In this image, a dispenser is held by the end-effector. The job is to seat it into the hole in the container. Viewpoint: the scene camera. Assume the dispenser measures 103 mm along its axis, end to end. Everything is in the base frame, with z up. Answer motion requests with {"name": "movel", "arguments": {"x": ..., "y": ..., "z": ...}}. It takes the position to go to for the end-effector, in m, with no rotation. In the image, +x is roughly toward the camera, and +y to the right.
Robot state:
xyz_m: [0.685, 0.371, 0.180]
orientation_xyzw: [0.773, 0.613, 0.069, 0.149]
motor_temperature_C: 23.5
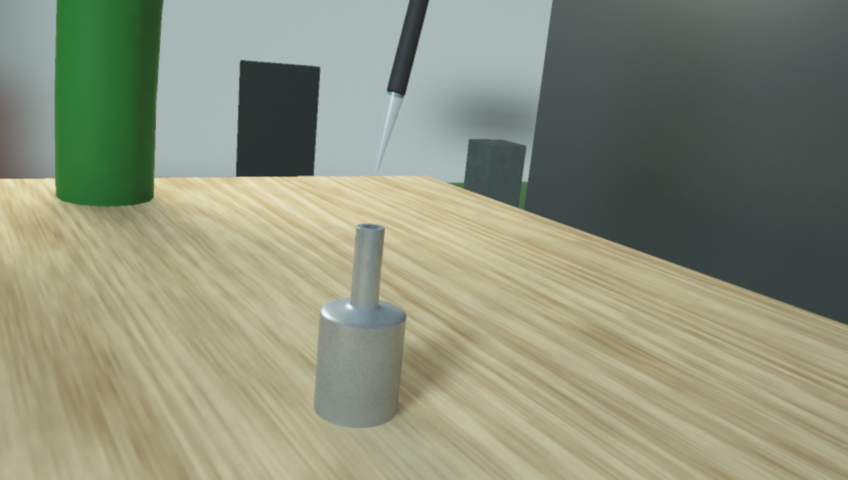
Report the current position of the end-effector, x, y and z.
[0.685, 0.371, 0.180]
